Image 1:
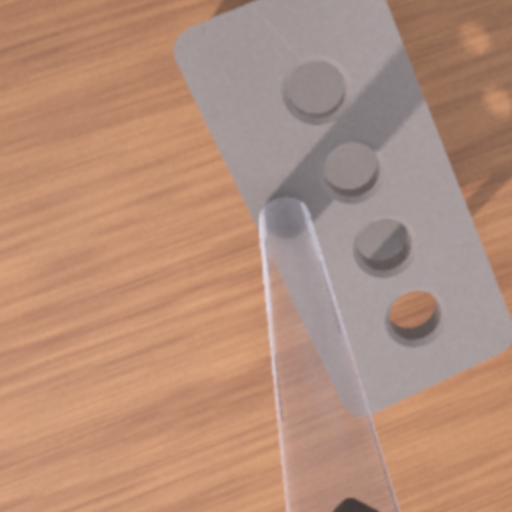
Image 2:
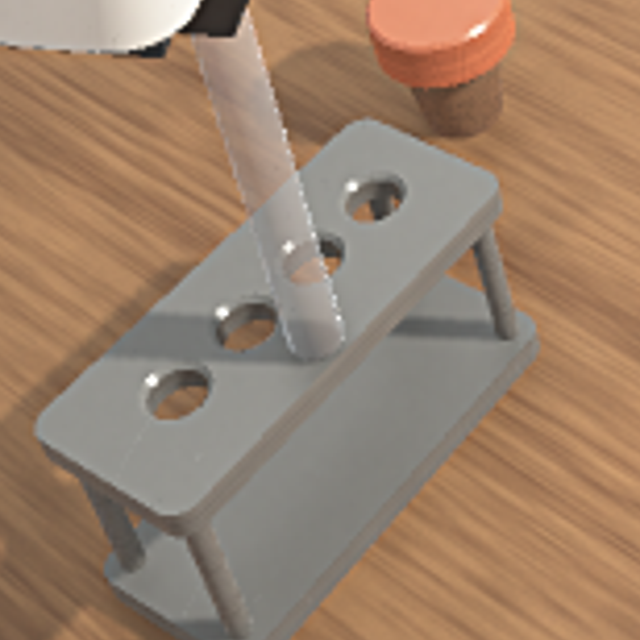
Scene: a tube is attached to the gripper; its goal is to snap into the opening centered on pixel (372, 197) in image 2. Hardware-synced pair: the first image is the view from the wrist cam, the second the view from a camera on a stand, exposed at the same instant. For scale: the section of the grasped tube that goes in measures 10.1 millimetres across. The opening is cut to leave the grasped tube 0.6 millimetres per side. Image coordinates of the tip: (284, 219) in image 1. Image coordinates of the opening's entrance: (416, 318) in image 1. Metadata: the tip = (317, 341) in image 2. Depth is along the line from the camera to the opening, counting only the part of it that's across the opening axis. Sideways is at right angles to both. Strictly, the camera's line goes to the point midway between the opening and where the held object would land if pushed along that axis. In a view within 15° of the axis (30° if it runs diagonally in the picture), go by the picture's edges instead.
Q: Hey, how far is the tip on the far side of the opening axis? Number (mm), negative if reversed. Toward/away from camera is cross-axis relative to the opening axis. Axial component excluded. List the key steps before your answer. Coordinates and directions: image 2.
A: Image 2: tip at (317, 341), opening at (372, 197)
Image 1: tip at (284, 219), opening at (416, 318)
Let g be the gap along the axis, d the offset away from image 2's camera, and s the offset to the right in image 2
s ≈ -17.9 mm
In image 2 it looks -21.6 mm out along the axis: 0.72 g + 0.7 d + 0.02 s = -21.6
In image 1 it looks -16.4 mm across the axis (right is positive): 0.84 d - 0.54 s = -16.4
Solving: g = 0.7 mm, d = -31.0 mm
Answer: -31.0

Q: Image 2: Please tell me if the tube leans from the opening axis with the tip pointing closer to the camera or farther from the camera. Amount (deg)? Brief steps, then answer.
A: If it were straight, the tube would be seen about 43° from end-on
It's seen about 47° from end-on
Its tail end leans 47 - 43 = 4° farther from the camera, so its tip points closer to the camera
Answer: 4° closer
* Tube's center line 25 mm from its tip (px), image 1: (296, 280)
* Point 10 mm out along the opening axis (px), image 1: (427, 343)
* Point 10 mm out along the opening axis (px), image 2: (361, 161)
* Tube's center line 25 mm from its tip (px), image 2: (286, 241)
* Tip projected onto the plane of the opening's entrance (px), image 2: (318, 343)
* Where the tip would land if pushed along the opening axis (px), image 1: (284, 218)
